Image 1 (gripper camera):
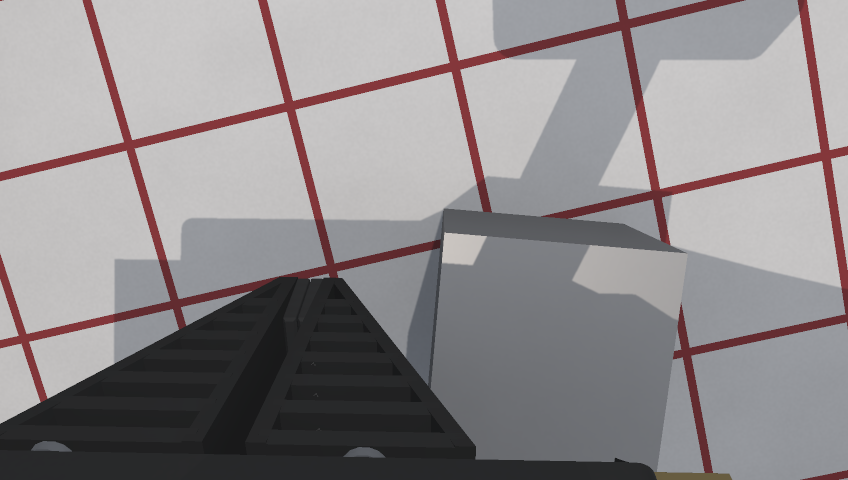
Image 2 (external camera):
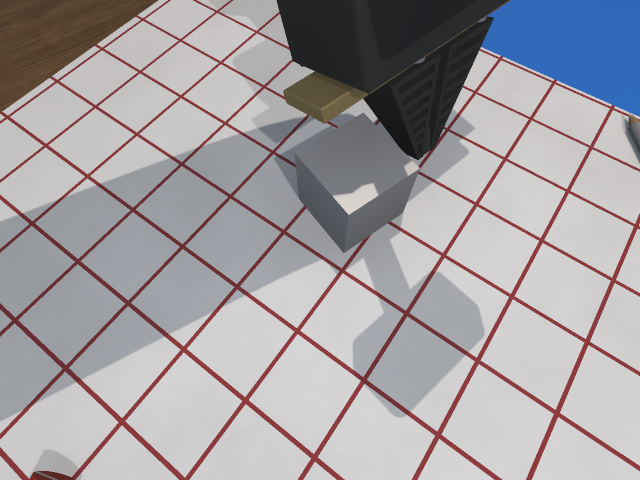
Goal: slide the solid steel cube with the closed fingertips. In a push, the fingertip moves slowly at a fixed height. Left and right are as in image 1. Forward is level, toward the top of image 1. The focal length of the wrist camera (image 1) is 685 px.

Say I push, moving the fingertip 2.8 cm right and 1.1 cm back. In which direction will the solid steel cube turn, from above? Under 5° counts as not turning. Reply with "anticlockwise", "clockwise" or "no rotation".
anticlockwise
